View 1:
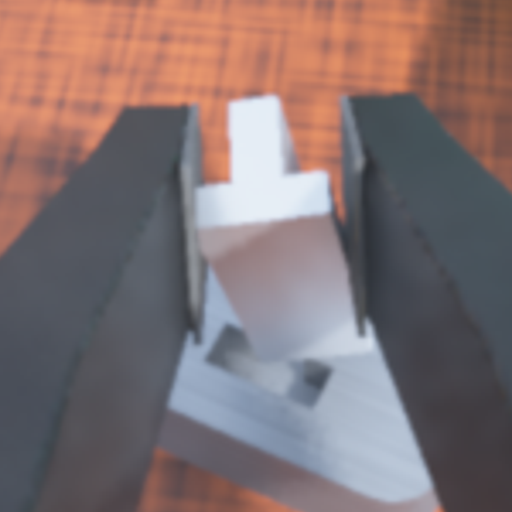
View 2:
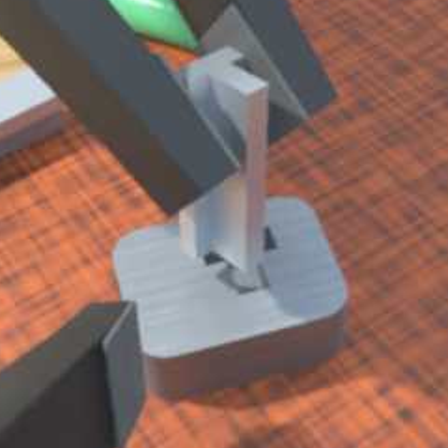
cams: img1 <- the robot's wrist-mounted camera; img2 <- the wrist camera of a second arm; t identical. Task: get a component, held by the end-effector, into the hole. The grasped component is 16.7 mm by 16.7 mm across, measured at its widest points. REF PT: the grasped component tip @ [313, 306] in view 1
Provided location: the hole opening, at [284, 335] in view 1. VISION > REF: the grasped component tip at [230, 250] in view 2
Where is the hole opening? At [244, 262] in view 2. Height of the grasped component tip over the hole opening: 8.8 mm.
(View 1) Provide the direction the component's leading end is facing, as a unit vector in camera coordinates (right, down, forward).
[0.22, 0.48, 0.85]
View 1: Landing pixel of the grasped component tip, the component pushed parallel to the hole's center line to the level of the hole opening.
[313, 333]
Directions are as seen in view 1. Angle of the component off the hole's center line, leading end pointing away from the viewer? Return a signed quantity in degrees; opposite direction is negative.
6
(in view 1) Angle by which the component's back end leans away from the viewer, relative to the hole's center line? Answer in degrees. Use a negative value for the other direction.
-6
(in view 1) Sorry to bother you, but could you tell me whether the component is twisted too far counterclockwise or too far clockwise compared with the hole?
Counterclockwise
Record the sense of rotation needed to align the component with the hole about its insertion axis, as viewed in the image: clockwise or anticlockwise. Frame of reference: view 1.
clockwise
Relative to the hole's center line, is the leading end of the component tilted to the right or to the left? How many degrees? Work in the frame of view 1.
right, 9°
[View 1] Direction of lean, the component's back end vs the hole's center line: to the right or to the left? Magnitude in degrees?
left, 9°
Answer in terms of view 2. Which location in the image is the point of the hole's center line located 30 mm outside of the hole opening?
[239, 178]
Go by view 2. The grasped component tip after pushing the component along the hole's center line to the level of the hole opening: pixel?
[231, 273]
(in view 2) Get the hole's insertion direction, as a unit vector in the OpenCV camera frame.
[0.01, 0.56, 0.83]
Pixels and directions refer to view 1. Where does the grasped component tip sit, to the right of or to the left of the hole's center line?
right
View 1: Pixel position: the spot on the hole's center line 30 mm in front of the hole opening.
[281, 236]
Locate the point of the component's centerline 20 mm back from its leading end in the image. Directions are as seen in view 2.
[229, 182]
